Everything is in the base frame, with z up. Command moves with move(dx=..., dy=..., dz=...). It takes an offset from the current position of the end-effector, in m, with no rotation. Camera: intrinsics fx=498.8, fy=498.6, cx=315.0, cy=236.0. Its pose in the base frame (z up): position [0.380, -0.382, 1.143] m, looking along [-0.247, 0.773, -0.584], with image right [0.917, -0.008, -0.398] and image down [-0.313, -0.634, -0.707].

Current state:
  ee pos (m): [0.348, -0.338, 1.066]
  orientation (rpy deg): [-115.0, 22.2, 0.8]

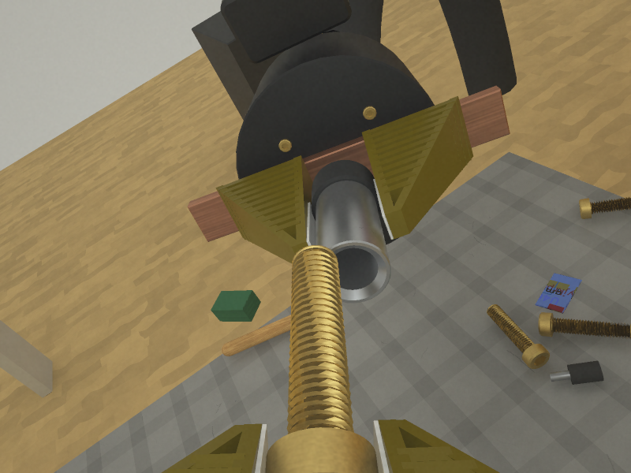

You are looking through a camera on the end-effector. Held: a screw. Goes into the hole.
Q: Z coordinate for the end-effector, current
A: 1.066 m

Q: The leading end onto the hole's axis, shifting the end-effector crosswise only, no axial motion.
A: move(dx=0.008, dy=-0.001, dz=-0.008)
